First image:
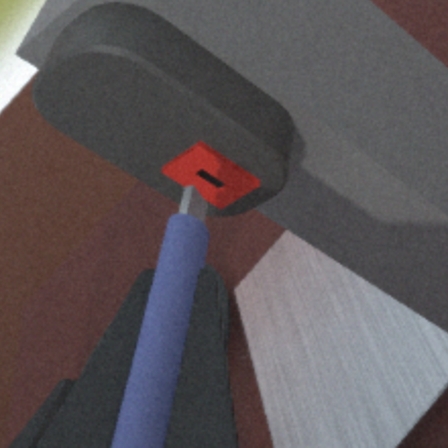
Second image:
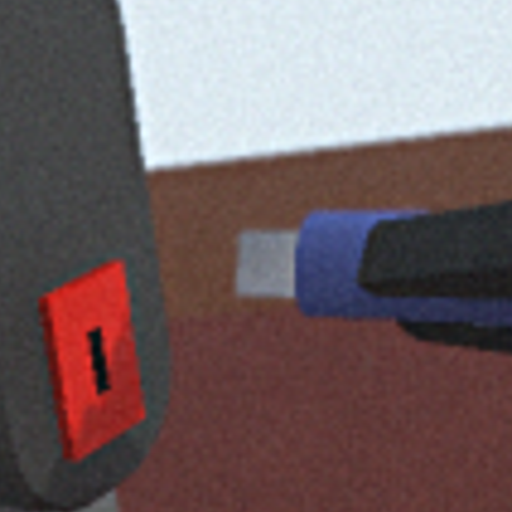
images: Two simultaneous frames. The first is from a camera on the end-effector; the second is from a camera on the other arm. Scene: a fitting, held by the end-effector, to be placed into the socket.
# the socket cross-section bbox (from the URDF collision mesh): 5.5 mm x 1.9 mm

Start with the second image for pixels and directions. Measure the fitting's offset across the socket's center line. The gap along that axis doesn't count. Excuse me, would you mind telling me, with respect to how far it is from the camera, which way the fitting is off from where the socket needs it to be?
Too far from the camera

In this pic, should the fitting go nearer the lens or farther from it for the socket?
Nearer

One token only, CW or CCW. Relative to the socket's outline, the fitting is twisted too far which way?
CW

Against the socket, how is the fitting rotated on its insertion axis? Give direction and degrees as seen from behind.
Clockwise 22°

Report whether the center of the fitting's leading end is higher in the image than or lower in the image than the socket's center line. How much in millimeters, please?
Higher, 8 mm

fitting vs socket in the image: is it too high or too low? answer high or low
high

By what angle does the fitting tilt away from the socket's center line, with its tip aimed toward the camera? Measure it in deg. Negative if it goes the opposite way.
2

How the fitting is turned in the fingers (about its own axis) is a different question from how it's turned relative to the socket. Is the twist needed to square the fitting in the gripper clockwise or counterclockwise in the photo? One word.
clockwise

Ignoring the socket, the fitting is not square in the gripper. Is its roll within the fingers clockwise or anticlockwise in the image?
Anticlockwise

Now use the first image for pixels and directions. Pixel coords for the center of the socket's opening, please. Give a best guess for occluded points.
(210, 178)

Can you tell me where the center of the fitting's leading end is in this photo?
(196, 195)

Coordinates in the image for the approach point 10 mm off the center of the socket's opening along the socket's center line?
(198, 230)

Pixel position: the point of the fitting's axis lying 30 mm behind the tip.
(150, 401)

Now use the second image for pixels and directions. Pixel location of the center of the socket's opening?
(98, 361)

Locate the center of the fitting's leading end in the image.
(242, 263)

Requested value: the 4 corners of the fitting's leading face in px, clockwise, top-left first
(240, 231), (249, 232), (244, 295), (235, 294)

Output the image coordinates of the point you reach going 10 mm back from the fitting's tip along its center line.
(355, 265)

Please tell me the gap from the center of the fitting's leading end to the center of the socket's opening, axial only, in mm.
10 mm

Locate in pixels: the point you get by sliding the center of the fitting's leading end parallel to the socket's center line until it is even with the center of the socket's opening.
(136, 259)

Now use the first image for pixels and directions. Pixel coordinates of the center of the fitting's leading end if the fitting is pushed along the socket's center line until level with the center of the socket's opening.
(209, 142)
